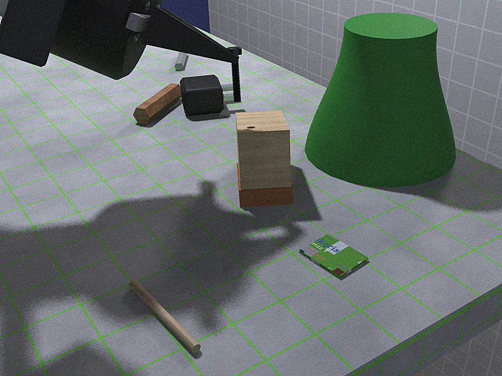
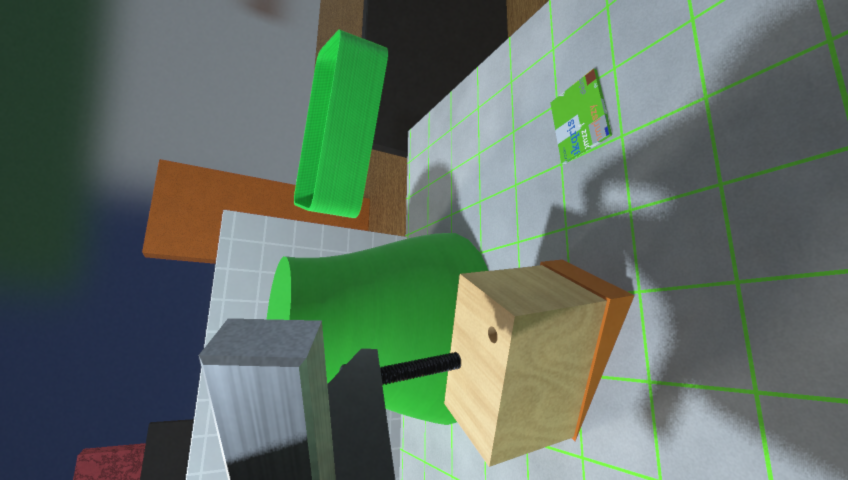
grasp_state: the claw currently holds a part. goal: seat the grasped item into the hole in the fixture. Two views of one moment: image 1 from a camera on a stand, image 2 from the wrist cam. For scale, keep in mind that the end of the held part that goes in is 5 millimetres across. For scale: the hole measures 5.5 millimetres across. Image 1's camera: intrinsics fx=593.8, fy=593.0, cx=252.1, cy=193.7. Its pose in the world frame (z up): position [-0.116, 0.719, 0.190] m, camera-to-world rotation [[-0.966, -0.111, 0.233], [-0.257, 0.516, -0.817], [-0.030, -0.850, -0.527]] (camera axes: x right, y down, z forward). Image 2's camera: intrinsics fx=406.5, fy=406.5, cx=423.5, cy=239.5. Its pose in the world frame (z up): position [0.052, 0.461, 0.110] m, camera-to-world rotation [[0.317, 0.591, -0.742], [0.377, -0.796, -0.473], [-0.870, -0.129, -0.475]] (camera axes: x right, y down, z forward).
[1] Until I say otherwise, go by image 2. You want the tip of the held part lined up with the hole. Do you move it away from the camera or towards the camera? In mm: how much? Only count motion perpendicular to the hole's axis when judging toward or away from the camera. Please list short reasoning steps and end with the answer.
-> Image 2: leading end at [457, 360], hole at [492, 334]
Image 1: leading end at [237, 101], hole at [251, 127]
Let g be the gap along the axis, d the offset away from image 2's camera, and s the offset downward in image 2
s ≈ 5.4 mm
In image 2 it looks 11.4 mm out along the axis: 0.84 g + 0.54 d - 0.01 s = 11.4
In image 1 it looks -8.0 mm across the axis (right is positive): 0.77 d - 0.64 s = -8.0
Solving: g = 17.4 mm, d = -5.9 mm
Answer: 5.9 mm away
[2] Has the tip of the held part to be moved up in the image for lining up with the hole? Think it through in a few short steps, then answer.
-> Leading end at [457, 360], hole at [492, 334]
Gap along the axis ≈ 17.4 mm
Pushed straight in, it lands at [506, 349]
Its miss has a component of 17.6 px down in the image
Scale that way ≈ 3.29 px/mm
Offset = 17.6 / 3.29 = 5.3 mm
Answer: yes
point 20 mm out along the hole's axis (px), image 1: [249, 96]
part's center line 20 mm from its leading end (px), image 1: [235, 69]
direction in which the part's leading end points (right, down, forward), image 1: [0.06, 0.93, 0.36]
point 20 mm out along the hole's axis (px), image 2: [437, 345]
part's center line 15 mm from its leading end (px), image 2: [410, 370]
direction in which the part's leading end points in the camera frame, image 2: [0.90, -0.05, 0.44]
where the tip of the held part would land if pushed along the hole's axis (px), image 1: [238, 127]
